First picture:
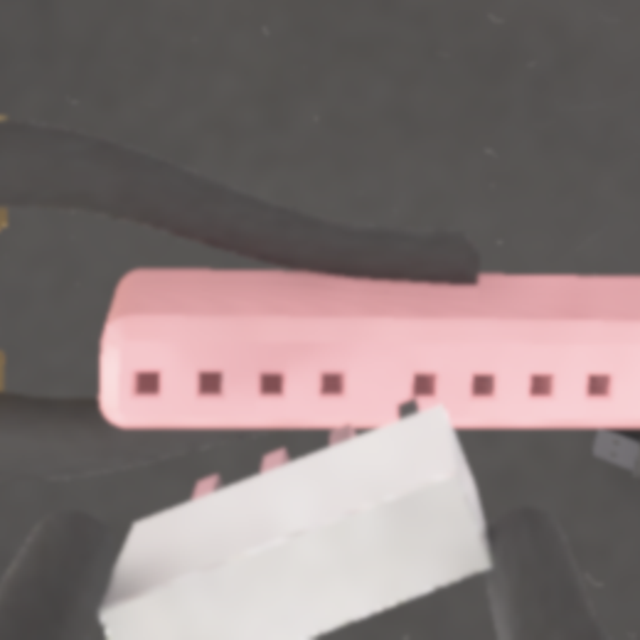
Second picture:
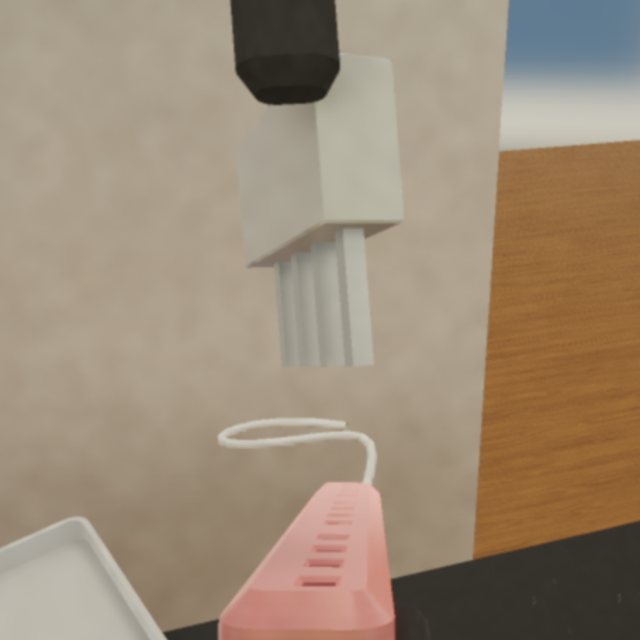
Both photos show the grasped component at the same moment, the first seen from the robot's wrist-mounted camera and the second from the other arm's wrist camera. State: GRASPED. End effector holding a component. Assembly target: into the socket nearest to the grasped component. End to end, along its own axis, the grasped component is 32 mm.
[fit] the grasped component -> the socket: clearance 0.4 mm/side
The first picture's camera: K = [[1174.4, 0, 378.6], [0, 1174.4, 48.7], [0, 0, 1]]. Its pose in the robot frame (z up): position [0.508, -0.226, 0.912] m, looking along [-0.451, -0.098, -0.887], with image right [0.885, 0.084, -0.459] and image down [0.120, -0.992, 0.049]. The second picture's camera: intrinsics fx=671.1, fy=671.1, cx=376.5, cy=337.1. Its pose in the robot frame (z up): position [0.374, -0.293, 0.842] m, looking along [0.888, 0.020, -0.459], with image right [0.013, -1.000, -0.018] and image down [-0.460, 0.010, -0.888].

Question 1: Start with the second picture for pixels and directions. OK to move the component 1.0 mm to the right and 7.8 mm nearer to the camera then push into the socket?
No. Tilt the component's rear end 5° to the right and 6° further from the camera, pivoting on its leading end. Turn it 24° clockwise, as seen from its rear end. Then make that move, and push it straight in.

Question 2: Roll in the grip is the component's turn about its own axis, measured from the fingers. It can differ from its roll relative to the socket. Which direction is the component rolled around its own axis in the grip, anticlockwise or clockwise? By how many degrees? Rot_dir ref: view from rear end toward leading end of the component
Anticlockwise, 21°
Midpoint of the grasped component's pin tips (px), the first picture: (311, 449)
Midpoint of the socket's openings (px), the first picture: (241, 385)
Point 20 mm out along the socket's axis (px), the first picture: (242, 456)
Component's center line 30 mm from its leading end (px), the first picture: (297, 576)
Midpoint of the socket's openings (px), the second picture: (327, 555)
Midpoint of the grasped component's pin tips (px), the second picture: (321, 366)
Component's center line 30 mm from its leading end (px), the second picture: (302, 127)
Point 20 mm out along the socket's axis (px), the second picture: (330, 372)
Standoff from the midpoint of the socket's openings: 21.3 mm
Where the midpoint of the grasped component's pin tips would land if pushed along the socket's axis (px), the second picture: (318, 542)
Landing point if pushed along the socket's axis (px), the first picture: (300, 374)

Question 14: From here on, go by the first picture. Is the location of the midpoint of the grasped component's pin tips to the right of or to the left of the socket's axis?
Right

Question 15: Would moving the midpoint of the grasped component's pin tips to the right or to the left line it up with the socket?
Left

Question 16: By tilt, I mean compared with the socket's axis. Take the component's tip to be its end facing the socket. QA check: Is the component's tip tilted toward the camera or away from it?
The tip is tilted 6° away from the camera.

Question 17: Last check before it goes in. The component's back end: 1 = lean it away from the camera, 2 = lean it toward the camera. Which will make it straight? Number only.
1
